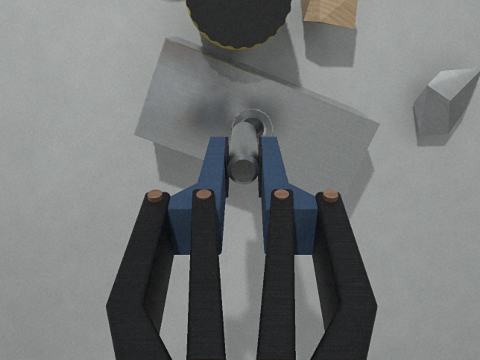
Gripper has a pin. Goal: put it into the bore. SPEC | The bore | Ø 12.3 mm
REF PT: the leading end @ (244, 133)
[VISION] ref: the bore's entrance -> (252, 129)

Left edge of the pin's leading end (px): (234, 133)
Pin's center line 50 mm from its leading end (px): (243, 166)
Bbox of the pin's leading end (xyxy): [234, 124, 253, 141]
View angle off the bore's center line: 14°
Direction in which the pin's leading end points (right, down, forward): [0.00, -0.32, 0.95]
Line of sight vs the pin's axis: 15°
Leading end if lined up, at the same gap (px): (253, 133)

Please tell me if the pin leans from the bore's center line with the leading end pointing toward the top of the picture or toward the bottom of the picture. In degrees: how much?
Up, 1°

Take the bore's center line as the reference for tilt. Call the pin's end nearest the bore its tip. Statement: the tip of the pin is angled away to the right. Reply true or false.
true

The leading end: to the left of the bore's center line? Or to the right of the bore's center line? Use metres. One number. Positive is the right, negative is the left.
-0.005

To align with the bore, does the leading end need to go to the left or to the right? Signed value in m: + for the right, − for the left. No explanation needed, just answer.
0.005
